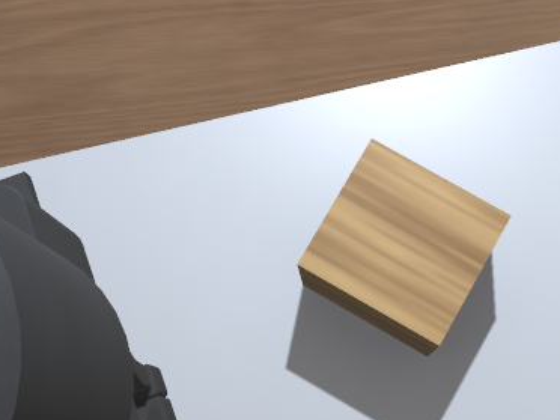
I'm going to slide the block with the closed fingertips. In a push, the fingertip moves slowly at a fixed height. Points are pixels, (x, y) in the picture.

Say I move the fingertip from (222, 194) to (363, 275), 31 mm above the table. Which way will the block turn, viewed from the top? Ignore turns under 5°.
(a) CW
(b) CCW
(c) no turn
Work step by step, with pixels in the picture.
In the picture, it goes mostly right.
The center of mass is at (400, 252).
The push's line passes below the center of mass.
Pushing right, below the center of mass, turns it counterclockwise.
Answer: b
